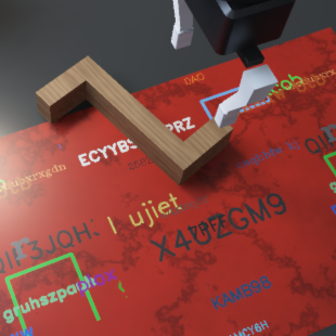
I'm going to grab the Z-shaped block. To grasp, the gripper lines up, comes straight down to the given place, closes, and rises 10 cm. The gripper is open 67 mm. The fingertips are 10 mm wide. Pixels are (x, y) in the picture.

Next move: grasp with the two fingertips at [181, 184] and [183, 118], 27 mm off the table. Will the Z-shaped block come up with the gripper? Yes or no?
Yes
